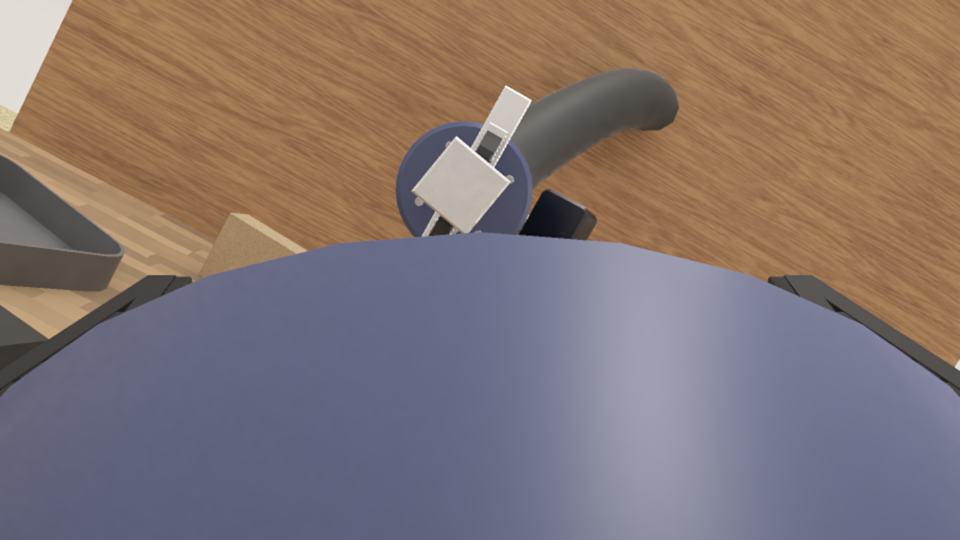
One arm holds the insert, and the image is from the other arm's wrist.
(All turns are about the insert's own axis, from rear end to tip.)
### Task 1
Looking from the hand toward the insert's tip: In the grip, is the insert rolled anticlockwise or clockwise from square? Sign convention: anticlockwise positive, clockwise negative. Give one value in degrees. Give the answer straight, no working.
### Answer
10.2

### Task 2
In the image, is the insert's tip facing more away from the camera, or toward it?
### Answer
toward
